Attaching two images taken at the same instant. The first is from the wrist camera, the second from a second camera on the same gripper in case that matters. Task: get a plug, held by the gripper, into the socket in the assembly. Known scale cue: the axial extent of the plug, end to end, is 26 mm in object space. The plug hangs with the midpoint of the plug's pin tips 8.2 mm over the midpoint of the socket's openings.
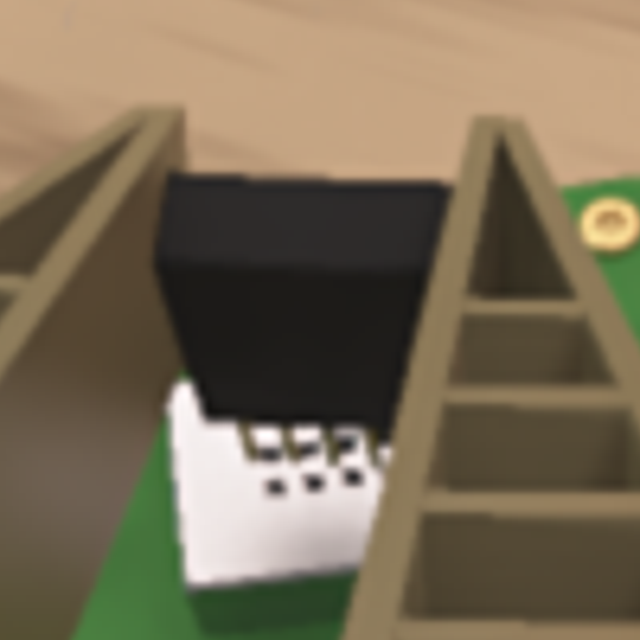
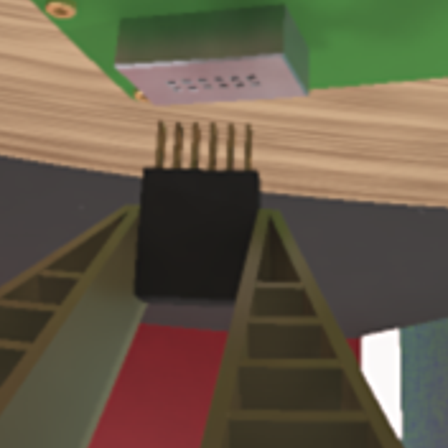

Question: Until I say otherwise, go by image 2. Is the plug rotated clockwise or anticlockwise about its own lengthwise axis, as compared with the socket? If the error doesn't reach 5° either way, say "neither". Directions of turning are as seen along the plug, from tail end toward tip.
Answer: clockwise
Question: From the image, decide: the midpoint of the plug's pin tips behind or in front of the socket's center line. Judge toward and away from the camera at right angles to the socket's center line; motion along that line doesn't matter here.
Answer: in front
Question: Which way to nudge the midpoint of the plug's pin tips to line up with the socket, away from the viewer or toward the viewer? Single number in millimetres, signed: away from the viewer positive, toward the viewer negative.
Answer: 3.2
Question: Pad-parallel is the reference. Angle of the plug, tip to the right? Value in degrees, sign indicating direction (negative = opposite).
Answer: 0.0
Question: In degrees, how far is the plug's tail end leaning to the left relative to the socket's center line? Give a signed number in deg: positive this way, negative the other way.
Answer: 0.0
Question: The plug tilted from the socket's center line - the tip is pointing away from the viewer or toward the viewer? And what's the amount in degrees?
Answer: 0.0°
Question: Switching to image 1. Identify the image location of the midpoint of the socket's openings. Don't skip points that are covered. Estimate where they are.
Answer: (369, 458)
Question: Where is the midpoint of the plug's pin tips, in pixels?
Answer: (357, 445)
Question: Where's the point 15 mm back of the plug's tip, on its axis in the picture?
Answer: (330, 325)
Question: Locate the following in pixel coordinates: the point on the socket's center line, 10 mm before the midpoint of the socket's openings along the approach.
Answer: (353, 386)
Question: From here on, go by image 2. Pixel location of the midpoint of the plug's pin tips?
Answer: (205, 126)
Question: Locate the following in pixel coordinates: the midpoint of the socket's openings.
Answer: (213, 83)
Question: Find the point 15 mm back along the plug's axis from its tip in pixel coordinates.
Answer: (200, 226)
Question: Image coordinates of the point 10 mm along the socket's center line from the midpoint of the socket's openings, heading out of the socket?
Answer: (209, 145)
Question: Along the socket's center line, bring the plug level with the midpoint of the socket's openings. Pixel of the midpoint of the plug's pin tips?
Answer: (208, 75)
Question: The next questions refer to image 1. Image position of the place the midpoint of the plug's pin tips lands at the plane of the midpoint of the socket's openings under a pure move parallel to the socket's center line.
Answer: (369, 501)
